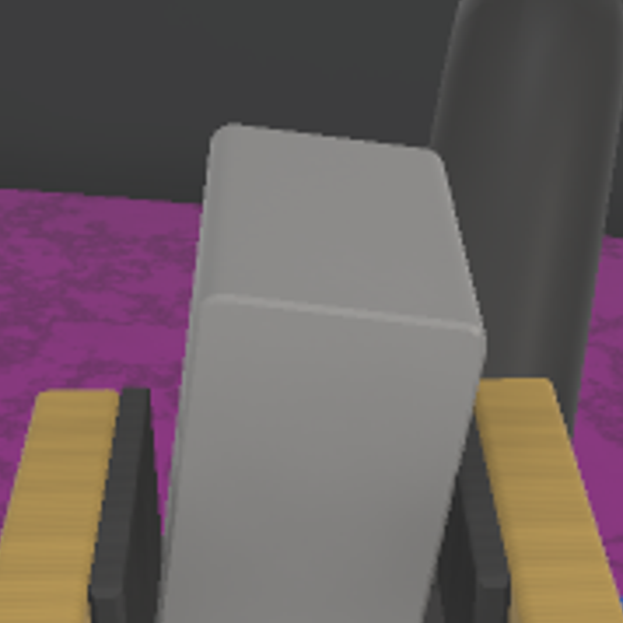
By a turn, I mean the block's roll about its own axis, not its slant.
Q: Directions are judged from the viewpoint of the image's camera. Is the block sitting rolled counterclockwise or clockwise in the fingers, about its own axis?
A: Clockwise

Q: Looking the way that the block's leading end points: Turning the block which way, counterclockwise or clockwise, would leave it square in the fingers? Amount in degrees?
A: 9° counterclockwise

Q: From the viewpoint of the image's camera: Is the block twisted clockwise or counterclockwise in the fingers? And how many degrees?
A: 9° clockwise
